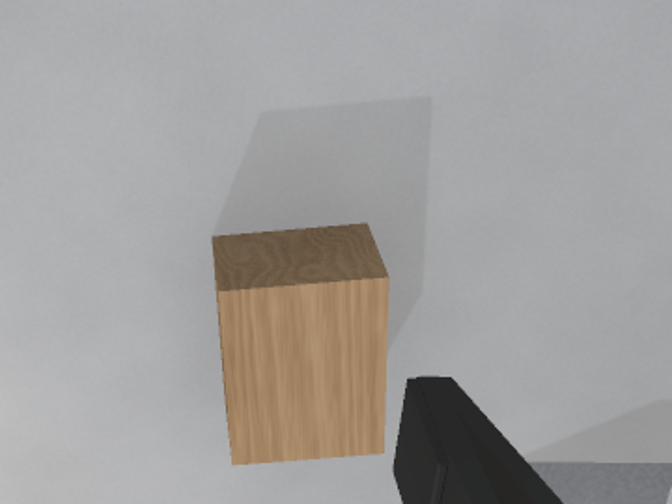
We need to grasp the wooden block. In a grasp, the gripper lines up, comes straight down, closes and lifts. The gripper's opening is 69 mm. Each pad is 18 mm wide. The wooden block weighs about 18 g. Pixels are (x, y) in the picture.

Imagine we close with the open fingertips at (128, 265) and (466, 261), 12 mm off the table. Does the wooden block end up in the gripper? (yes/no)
yes
